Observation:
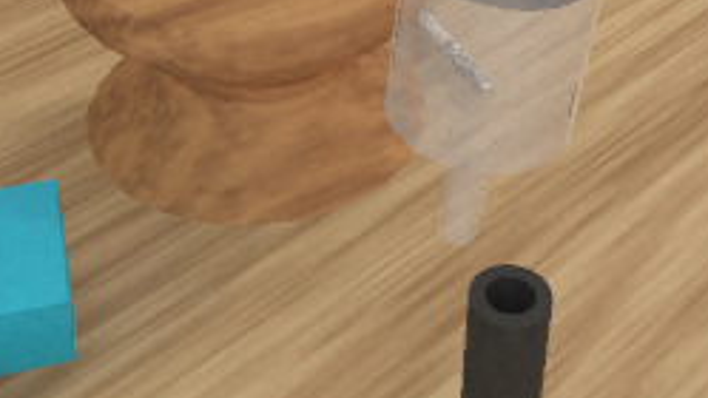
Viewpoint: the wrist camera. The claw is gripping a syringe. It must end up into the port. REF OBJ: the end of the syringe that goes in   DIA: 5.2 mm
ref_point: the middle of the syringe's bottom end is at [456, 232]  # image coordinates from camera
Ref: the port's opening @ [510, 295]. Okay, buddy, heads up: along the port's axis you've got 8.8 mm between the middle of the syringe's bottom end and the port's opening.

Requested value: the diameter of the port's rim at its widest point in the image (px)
51 px
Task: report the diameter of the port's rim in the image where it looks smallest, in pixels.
38 px
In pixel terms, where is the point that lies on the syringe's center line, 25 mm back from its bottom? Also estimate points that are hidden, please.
[490, 43]
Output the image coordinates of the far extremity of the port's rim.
[511, 276]
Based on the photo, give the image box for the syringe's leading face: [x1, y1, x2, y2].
[438, 220, 475, 245]
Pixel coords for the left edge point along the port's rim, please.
[485, 292]
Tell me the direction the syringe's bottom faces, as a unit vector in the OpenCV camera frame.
[-0.12, 0.87, 0.49]
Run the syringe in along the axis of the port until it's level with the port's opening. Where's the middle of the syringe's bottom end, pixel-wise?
[453, 290]
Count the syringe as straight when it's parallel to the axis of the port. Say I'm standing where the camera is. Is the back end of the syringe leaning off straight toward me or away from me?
Away
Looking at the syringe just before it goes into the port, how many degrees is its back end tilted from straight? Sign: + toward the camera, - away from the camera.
-2°
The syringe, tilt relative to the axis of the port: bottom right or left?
left
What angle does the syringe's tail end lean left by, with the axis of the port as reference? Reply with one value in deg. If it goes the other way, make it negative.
-5
